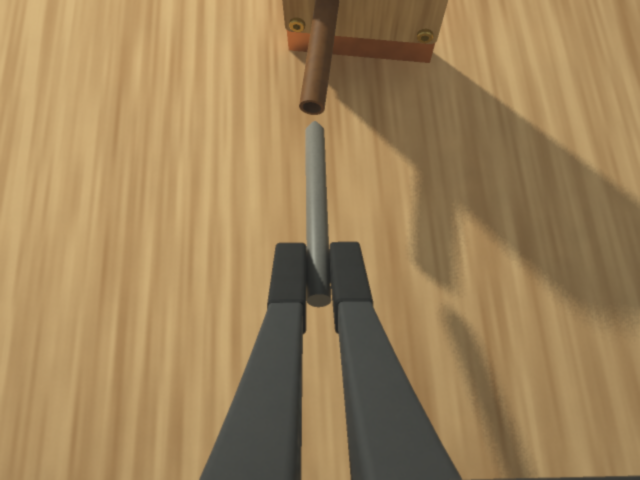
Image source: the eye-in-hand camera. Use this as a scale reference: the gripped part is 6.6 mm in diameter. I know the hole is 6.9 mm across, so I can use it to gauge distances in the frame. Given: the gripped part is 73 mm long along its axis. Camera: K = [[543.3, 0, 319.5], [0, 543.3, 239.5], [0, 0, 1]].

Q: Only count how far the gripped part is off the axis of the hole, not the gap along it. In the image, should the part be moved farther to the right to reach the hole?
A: No

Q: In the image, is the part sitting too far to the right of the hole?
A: Yes

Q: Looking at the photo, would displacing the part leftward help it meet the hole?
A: Yes

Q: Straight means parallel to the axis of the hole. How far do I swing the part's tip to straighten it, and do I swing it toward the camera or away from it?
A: 19°, toward the camera

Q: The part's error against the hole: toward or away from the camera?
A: Toward

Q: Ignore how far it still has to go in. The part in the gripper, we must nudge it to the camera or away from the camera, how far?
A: Away from the camera, 3.5 mm.

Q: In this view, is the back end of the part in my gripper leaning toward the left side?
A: No
